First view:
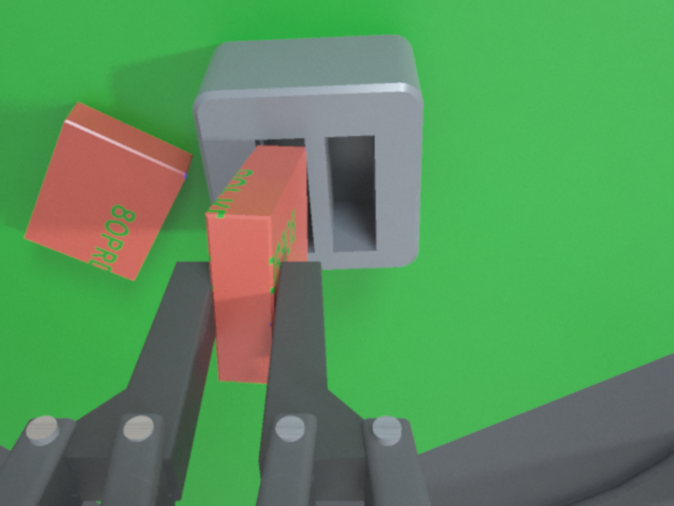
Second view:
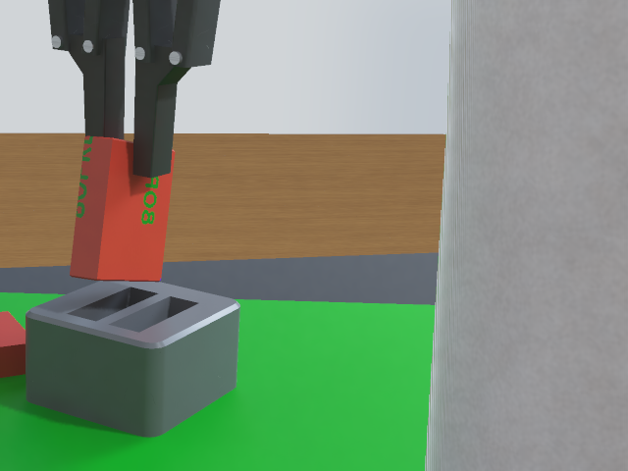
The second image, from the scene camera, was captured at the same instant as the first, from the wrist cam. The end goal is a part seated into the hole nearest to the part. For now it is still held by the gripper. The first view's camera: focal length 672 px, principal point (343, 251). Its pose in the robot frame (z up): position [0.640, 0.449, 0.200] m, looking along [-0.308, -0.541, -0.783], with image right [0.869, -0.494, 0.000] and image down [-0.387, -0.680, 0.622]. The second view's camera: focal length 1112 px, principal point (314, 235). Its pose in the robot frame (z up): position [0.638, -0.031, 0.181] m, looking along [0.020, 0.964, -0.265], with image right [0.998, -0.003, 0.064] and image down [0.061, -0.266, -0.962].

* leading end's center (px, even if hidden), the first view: (284, 215)
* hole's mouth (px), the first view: (286, 200)
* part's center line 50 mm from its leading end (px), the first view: (243, 302)
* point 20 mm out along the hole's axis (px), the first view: (281, 243)
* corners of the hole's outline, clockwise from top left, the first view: (254, 139), (304, 137), (314, 253), (270, 254)
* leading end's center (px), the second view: (116, 279)
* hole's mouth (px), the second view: (114, 303)
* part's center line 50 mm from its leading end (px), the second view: (131, 146)
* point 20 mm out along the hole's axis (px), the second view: (115, 252)
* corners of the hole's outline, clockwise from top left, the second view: (66, 313), (130, 286), (158, 293), (96, 321)
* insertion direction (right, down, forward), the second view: [-0.06, 0.96, 0.27]
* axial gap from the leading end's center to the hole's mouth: 9.1 mm
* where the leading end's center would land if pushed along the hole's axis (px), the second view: (116, 302)
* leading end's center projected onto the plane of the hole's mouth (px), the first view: (286, 196)

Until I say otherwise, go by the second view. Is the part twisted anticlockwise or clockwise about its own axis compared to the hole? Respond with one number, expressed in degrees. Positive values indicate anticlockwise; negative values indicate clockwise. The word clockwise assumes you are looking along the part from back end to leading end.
-2.5

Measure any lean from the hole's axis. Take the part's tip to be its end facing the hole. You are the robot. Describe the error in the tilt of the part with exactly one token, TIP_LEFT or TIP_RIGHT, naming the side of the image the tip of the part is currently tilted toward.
TIP_LEFT

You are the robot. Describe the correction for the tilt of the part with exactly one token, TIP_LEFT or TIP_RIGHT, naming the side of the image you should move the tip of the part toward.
TIP_RIGHT

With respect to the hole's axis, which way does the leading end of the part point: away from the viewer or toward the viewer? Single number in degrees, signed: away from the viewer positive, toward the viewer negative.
-14.4

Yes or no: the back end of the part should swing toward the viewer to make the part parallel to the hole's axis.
yes

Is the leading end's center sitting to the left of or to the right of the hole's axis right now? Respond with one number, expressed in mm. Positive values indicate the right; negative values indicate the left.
0.7

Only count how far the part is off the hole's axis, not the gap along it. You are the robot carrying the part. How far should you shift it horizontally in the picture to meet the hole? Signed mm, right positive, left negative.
-0.7 mm

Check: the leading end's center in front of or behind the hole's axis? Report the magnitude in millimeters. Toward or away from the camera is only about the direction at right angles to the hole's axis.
behind, 1.0 mm

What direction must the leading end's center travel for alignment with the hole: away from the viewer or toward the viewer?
toward

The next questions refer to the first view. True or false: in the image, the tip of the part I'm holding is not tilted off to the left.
True
